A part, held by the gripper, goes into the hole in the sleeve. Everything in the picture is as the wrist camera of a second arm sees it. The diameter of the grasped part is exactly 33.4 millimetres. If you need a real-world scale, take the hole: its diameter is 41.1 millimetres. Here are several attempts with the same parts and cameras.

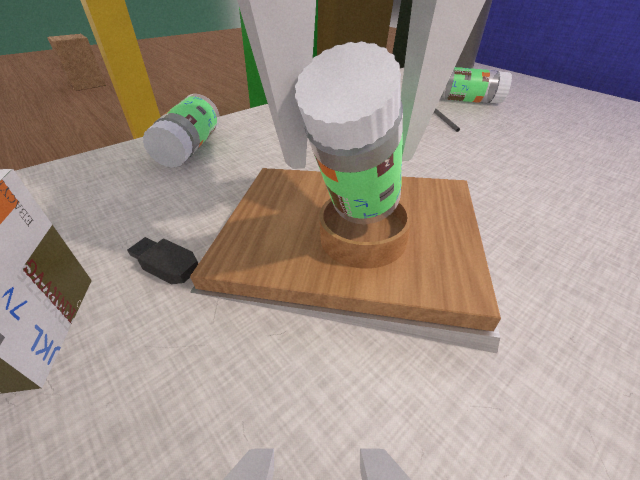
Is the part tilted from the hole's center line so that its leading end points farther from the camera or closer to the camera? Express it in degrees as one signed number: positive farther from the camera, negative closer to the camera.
27
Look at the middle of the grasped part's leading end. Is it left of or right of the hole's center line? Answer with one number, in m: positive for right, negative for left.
0.0001

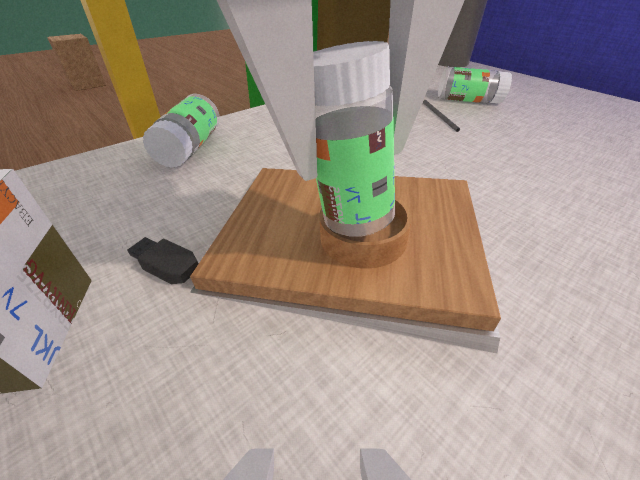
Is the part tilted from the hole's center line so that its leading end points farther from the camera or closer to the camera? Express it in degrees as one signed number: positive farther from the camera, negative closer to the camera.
-1
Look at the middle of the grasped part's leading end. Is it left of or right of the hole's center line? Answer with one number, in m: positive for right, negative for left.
-0.0026

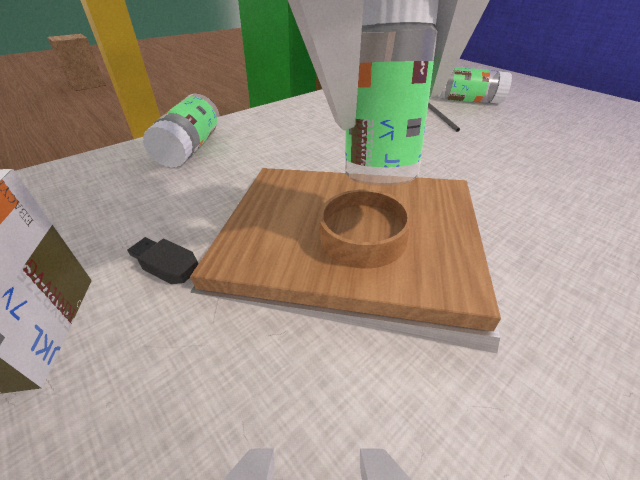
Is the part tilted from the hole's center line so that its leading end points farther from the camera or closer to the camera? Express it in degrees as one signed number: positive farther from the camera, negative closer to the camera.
-14
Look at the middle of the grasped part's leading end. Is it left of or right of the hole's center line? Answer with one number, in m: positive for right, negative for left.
0.0062

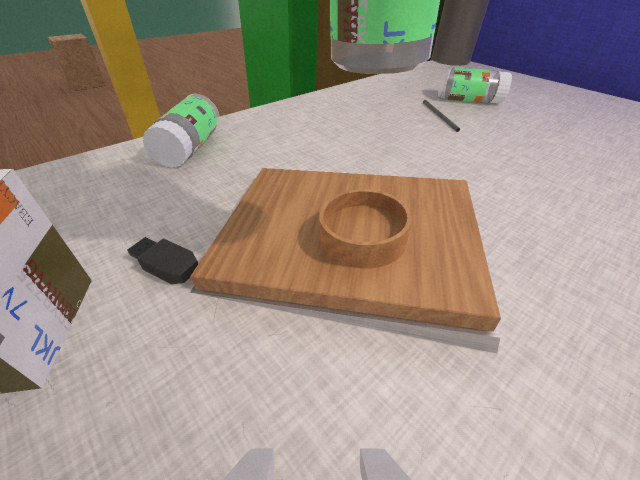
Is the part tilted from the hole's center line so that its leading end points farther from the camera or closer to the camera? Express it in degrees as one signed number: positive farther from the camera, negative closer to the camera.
0
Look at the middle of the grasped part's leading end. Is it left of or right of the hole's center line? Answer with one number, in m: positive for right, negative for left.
0.0018
